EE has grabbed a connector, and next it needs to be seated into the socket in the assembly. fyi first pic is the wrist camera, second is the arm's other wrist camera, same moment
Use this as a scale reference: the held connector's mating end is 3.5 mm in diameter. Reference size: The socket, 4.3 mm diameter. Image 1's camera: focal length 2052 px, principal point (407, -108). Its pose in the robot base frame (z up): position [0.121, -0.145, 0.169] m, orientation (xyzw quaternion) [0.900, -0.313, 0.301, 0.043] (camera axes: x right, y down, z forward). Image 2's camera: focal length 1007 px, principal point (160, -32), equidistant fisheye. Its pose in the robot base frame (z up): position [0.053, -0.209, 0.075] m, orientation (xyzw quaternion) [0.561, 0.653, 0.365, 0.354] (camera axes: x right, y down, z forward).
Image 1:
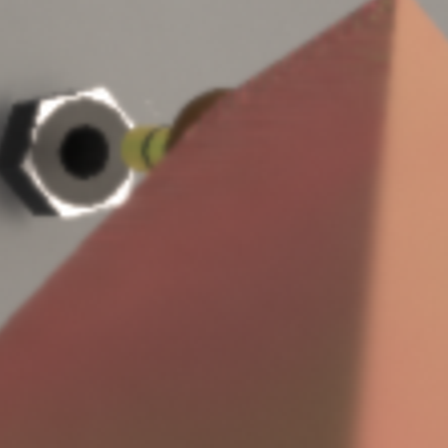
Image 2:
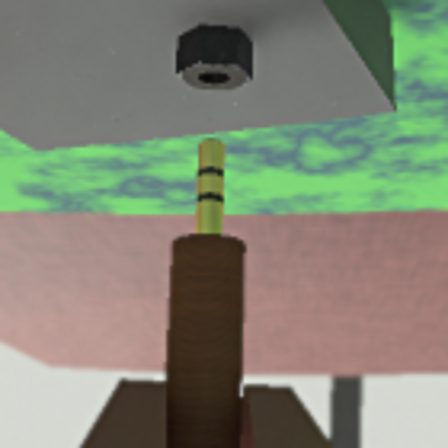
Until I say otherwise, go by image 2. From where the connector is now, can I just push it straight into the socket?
No. Swing the connector's back end 3° further from the camera, pivoting on its tip. Then slide it straight in.
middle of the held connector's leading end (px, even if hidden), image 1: (139, 148)
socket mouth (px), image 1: (84, 152)
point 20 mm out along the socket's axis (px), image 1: (209, 150)
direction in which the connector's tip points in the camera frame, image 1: [-0.53, 0.07, 0.84]
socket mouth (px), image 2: (214, 77)
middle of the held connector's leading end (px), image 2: (211, 141)
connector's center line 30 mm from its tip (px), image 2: (203, 369)
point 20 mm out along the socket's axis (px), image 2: (208, 222)
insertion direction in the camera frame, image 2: [0.05, -0.87, 0.48]
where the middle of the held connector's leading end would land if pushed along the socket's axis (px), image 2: (214, 78)
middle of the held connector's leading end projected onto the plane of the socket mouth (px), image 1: (86, 149)
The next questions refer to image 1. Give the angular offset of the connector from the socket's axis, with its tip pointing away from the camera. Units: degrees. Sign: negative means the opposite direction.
2
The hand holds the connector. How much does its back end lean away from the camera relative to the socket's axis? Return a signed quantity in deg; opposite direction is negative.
-2
